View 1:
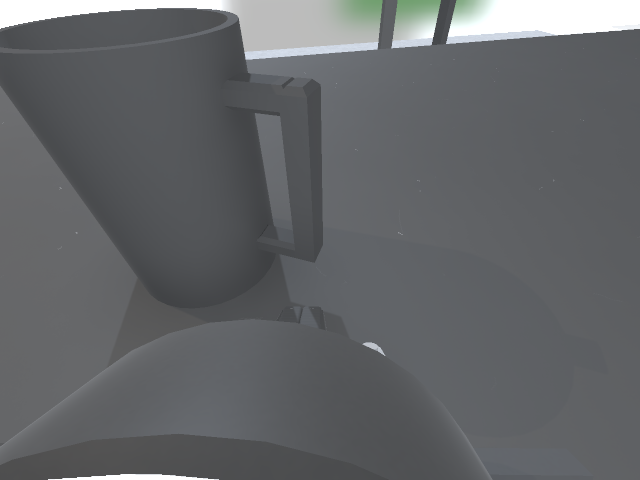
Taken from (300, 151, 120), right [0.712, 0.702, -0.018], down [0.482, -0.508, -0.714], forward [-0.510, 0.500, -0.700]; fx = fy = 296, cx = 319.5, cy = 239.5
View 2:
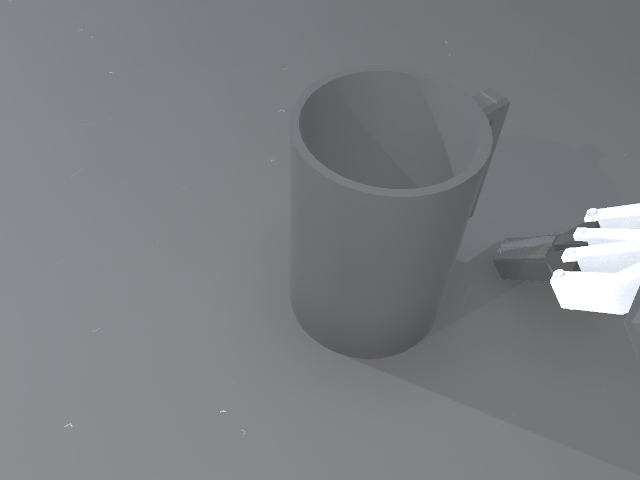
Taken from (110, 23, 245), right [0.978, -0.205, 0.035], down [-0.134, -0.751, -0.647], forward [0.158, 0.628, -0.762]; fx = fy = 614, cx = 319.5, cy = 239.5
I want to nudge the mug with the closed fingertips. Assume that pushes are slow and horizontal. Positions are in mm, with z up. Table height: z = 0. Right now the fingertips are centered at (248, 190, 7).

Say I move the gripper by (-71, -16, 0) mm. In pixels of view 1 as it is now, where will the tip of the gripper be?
(187, 257)

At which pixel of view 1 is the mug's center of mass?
(195, 184)

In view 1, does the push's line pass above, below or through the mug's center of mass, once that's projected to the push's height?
Below it

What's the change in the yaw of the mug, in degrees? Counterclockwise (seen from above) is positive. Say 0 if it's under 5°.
-42

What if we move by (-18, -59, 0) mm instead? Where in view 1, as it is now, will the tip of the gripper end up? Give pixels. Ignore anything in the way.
(145, 400)

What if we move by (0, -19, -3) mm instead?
(267, 360)
